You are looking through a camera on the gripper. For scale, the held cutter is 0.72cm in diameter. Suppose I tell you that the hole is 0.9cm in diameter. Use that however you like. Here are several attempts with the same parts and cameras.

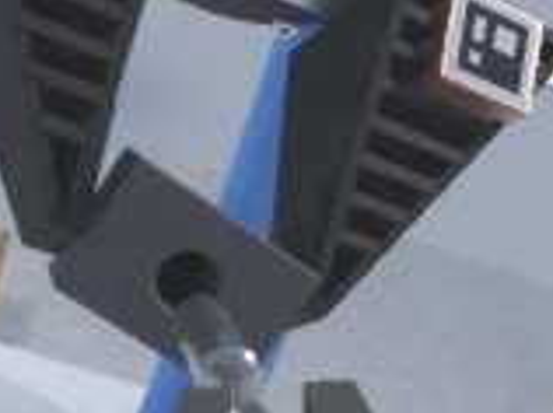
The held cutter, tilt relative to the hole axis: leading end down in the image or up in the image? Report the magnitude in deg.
0°
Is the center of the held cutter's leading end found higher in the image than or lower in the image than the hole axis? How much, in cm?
Lower, 0.4 cm
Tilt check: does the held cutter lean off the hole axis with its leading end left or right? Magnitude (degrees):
Right, 3°
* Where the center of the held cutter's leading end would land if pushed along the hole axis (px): [190, 309]
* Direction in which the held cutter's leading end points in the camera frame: [-0.11, -0.27, 0.96]

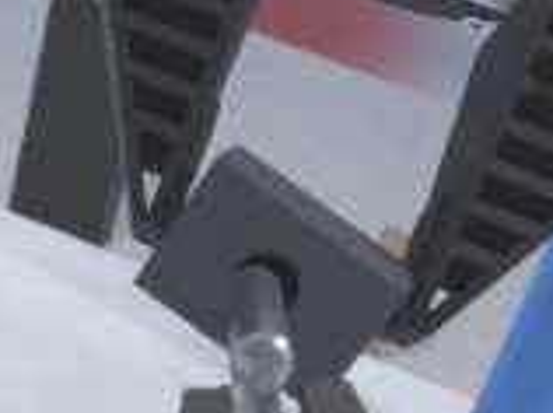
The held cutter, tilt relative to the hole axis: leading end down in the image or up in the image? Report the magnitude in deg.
Up, 5°
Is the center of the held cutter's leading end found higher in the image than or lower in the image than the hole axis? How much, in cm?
0.0 cm
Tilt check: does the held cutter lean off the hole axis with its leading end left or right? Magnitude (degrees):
Left, 10°
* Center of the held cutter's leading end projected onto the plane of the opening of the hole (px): [254, 288]
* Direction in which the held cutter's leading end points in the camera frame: [0.03, -0.35, 0.94]

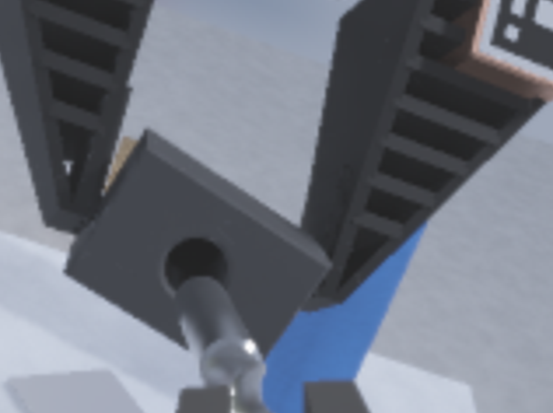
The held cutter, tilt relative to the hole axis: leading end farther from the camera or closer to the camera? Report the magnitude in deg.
0°
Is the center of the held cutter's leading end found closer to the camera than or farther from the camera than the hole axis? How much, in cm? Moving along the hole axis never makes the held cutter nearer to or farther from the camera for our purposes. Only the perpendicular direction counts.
Farther, 0.2 cm
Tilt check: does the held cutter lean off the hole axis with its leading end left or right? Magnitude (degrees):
Left, 4°
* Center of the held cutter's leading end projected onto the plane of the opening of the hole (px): [197, 285]
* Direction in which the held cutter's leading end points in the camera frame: [-0.11, -0.32, 0.94]

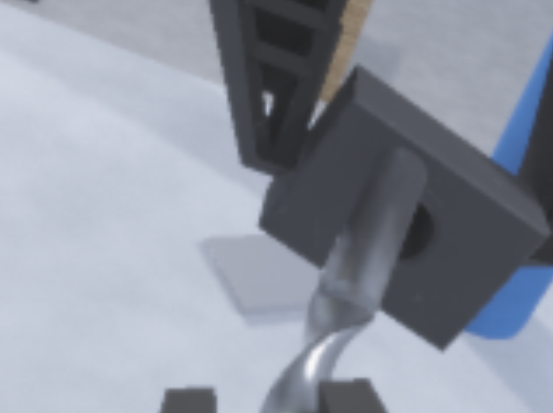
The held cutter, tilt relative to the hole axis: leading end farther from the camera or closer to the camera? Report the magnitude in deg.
Closer, 12°
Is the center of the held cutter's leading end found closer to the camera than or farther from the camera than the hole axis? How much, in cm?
Closer, 0.9 cm
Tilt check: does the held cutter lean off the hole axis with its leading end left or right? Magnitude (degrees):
Right, 13°
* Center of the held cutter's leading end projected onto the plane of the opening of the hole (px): [398, 161]
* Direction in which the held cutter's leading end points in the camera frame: [0.34, -0.63, 0.70]

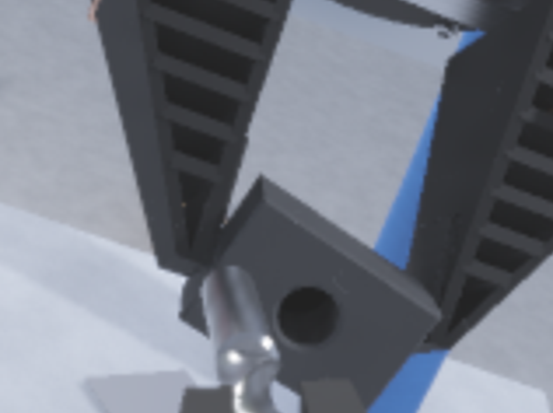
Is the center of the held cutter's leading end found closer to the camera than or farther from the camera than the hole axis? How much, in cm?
Closer, 0.9 cm
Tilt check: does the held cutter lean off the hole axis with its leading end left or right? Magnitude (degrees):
Left, 4°
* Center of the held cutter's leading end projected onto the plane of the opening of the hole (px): [227, 271]
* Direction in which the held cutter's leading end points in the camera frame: [-0.04, -0.34, 0.94]

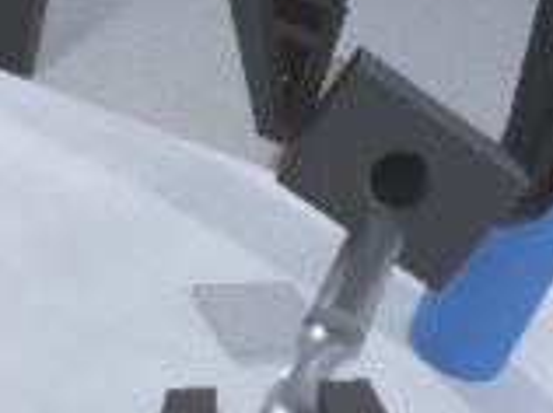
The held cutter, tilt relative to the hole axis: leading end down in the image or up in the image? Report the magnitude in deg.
Up, 6°
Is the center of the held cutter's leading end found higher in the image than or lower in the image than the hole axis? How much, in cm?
Lower, 0.1 cm
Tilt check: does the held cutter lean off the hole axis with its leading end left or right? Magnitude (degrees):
Right, 10°
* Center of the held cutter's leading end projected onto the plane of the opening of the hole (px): [372, 185]
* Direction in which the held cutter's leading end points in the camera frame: [0.30, -0.48, 0.83]

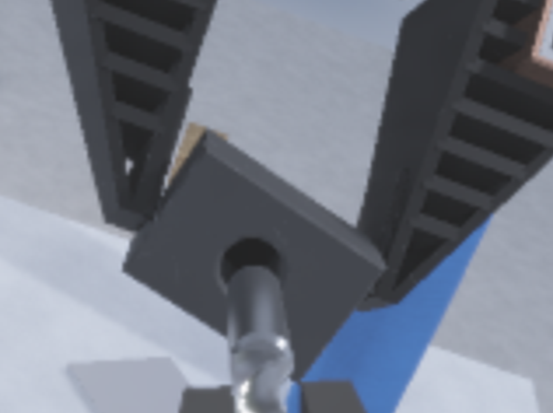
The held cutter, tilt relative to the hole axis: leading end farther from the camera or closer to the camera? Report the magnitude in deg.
0°
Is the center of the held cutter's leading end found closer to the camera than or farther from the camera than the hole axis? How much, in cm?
0.0 cm
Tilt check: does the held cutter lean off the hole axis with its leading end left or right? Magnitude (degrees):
0°
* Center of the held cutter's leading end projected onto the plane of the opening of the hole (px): [251, 269]
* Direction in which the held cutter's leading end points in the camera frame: [0.03, -0.35, 0.94]

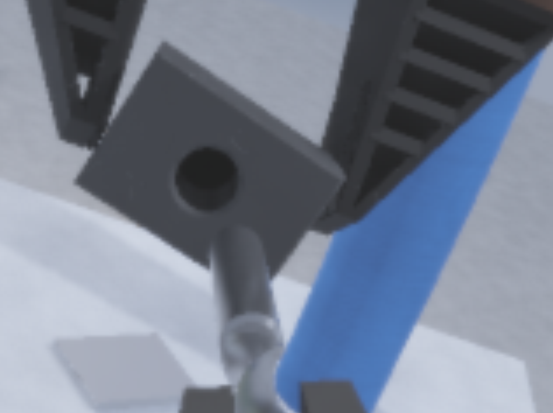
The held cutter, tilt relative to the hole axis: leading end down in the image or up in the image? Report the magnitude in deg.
Up, 7°
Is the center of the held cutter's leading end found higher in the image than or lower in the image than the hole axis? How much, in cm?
Lower, 0.7 cm
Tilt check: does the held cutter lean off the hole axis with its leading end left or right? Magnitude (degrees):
Left, 3°
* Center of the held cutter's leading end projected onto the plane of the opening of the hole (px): [234, 232]
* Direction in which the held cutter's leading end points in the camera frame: [-0.02, -0.45, 0.89]
